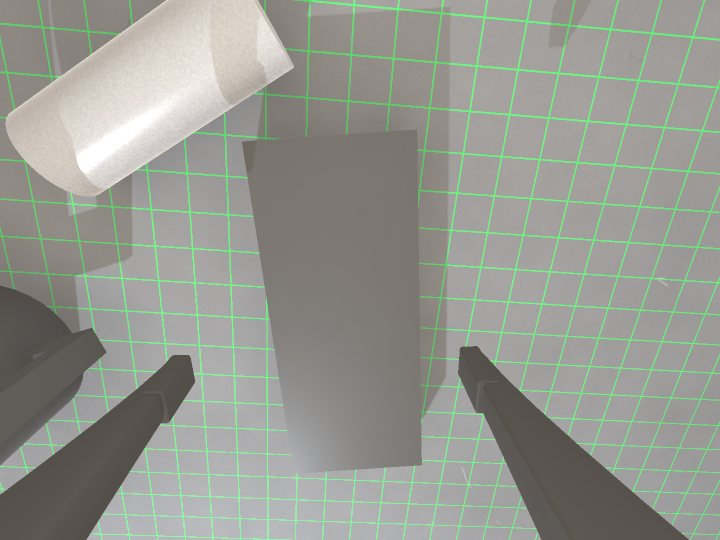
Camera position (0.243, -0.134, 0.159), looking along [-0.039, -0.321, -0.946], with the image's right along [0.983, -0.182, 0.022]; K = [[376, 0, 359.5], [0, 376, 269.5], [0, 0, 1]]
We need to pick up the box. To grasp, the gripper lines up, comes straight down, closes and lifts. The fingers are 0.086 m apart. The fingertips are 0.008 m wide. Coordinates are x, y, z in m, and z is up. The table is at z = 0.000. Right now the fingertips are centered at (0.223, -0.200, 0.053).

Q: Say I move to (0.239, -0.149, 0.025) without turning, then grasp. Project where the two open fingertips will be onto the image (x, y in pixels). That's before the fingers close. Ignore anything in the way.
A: (223, 192) and (469, 186)

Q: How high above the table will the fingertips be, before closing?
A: 0.025 m

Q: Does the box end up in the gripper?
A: No

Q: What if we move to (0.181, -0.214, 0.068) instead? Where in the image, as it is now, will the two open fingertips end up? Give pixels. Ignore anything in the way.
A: (55, 458) and (340, 448)

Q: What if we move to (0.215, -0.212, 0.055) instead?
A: (180, 406) and (441, 397)

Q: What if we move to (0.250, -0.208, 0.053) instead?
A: (283, 374) and (544, 366)

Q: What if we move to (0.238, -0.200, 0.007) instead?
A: (269, 302) and (465, 296)

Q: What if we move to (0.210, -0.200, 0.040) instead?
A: (173, 353) and (413, 346)
